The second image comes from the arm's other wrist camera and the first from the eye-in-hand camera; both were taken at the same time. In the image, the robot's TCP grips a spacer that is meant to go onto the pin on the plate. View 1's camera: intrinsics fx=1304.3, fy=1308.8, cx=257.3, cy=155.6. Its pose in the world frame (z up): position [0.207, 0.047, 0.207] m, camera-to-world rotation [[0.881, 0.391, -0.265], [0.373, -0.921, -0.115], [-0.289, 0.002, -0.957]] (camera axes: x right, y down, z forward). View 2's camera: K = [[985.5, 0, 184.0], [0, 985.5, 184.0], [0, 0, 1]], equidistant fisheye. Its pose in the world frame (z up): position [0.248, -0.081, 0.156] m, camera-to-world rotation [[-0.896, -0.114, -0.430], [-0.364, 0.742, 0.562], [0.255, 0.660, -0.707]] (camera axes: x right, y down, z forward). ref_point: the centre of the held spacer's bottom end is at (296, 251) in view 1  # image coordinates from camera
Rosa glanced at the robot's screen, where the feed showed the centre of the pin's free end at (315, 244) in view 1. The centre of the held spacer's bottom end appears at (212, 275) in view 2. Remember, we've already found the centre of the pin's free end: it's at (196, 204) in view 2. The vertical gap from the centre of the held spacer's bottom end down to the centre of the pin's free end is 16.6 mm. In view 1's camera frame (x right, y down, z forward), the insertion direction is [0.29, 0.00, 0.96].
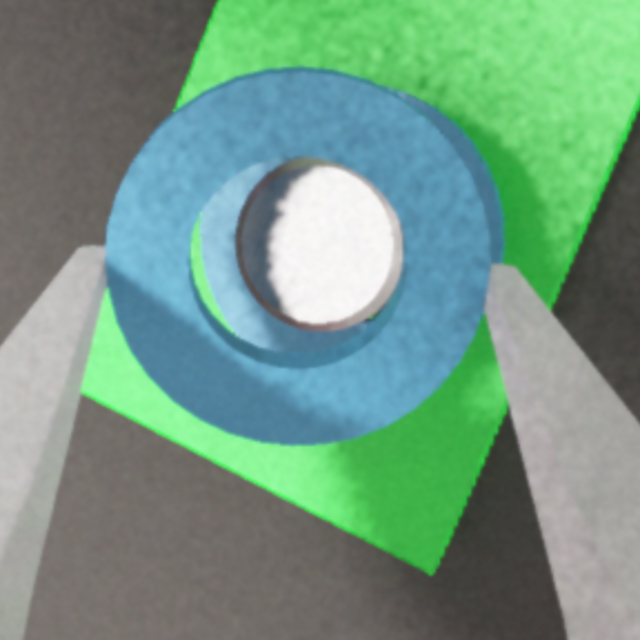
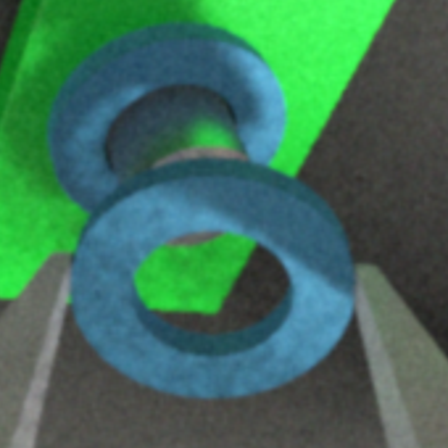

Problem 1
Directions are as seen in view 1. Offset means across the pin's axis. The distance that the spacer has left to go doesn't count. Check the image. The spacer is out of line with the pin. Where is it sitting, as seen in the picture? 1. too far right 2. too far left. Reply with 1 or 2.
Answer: 1
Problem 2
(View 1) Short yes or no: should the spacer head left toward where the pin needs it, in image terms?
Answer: Yes
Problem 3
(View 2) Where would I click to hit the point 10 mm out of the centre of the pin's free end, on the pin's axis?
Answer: (212, 243)
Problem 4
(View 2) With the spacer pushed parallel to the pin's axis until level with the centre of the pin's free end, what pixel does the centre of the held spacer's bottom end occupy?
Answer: (186, 206)
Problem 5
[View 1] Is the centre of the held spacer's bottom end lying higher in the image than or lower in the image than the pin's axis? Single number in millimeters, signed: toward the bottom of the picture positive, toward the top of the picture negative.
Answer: -0.2
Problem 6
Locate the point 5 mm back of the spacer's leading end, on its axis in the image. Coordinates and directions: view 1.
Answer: (297, 262)
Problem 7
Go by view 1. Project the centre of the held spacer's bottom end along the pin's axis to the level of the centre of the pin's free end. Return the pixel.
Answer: (328, 242)
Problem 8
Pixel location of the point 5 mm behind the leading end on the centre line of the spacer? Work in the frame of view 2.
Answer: (212, 294)
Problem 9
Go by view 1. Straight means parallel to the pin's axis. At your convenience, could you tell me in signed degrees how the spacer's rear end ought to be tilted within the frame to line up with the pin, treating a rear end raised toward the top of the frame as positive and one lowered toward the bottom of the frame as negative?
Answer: +11°
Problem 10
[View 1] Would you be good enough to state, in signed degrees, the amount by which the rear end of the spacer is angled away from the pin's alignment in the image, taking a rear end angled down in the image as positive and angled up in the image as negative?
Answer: +11°
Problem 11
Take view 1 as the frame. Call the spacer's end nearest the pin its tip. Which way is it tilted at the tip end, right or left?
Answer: left
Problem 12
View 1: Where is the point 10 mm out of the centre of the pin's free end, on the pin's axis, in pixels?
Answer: (296, 249)
